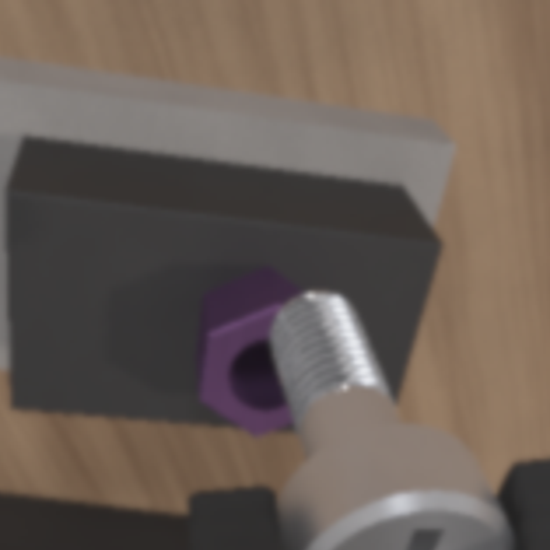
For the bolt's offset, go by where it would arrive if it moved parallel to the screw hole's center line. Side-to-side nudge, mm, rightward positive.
-7 mm
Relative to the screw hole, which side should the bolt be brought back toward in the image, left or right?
Left
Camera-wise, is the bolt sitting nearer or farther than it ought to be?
nearer
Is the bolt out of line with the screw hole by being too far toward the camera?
Yes
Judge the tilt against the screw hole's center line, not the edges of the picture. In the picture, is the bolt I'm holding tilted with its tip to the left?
Yes
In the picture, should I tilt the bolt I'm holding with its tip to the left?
No
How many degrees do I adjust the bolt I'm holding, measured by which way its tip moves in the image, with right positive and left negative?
2°
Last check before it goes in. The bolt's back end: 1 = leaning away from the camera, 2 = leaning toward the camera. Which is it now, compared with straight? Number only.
1
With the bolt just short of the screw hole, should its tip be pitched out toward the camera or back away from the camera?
Back away from the camera
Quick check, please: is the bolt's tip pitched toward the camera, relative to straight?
Yes
